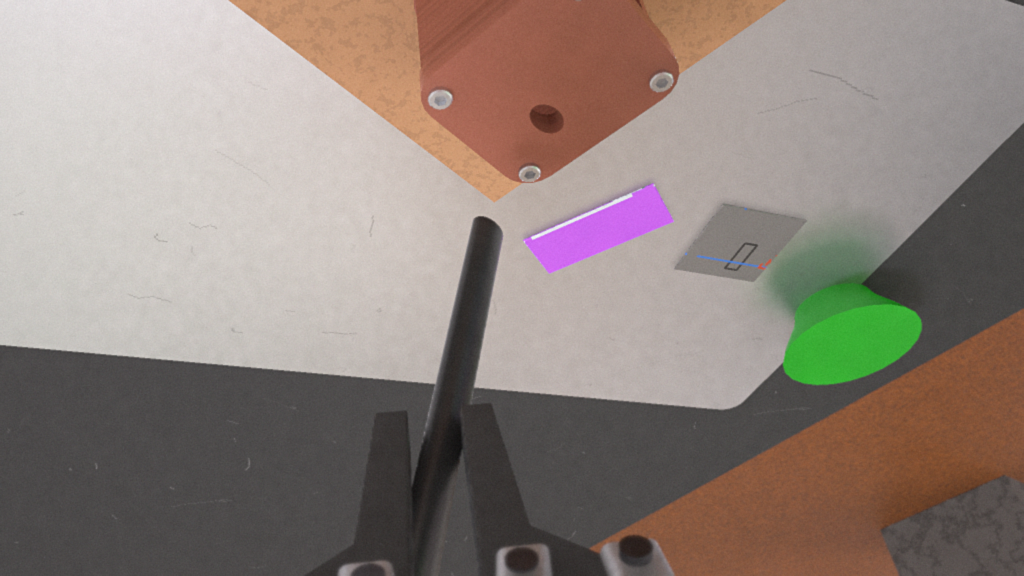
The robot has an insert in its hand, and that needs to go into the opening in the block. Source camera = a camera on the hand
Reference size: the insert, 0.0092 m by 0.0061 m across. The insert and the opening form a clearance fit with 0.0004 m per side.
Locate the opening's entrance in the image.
(546, 119)

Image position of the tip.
(487, 229)

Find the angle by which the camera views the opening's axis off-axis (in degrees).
40

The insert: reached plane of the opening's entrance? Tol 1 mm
no

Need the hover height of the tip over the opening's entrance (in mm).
27

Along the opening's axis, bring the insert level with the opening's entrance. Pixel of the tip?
(476, 150)

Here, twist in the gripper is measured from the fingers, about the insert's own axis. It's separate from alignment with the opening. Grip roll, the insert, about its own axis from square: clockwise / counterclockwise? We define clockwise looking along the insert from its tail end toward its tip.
counterclockwise

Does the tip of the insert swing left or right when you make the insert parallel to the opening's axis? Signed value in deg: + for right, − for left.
-14

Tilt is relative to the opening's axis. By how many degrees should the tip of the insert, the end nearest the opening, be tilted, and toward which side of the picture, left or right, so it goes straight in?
14° to the left

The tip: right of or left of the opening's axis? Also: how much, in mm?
18 mm left

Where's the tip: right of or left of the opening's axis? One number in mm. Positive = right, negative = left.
-18

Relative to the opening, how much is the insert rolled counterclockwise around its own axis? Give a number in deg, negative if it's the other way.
-11

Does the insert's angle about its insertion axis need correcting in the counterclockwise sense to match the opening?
Yes.

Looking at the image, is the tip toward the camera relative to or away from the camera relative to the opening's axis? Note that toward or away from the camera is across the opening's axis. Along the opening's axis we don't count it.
away

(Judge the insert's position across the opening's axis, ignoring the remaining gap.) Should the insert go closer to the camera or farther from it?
Closer
